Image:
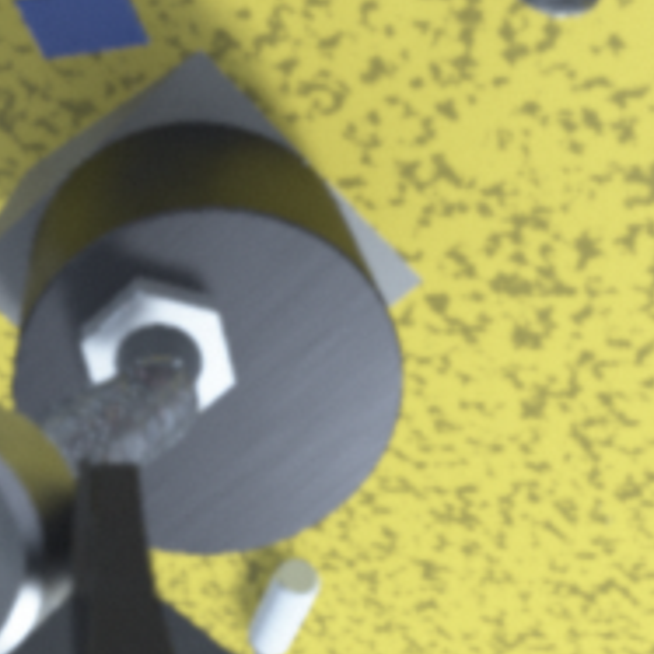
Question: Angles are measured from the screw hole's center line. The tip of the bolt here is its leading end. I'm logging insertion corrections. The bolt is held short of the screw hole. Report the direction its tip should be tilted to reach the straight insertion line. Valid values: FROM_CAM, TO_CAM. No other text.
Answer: TO_CAM
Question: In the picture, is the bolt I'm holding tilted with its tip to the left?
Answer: No
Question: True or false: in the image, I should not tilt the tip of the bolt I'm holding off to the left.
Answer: False
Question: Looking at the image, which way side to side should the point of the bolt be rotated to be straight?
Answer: Left
